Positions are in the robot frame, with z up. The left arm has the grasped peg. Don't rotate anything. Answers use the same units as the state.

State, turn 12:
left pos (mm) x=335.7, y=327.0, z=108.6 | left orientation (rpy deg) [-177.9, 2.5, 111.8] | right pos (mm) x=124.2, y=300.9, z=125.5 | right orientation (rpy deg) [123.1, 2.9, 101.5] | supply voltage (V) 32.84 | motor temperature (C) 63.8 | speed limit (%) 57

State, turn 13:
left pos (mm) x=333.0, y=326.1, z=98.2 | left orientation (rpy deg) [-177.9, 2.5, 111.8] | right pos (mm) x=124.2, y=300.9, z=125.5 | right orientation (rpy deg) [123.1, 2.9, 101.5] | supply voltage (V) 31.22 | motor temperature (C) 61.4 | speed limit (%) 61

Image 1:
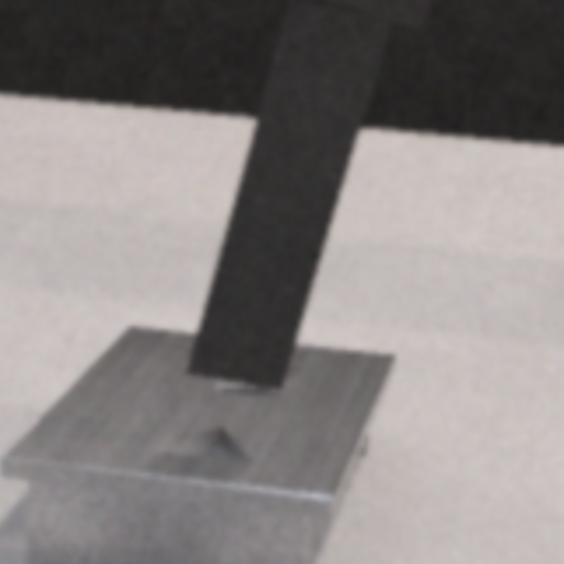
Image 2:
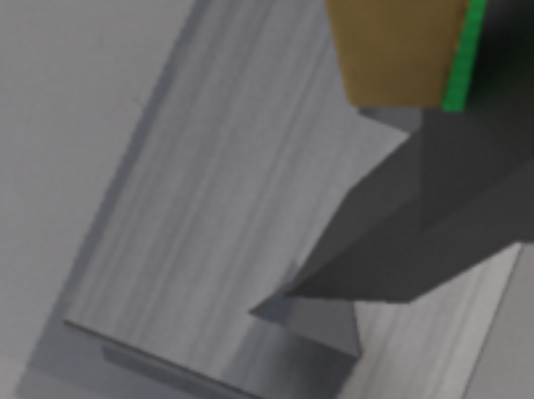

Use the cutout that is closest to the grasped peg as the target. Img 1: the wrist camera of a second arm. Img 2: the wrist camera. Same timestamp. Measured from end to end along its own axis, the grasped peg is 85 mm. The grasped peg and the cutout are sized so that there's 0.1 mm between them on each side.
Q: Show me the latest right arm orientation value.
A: [123.1, 2.9, 101.5]
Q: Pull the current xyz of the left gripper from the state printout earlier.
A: x=333.0, y=326.1, z=98.2
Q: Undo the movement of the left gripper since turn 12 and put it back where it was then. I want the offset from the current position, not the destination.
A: x=2.7, y=0.9, z=10.4
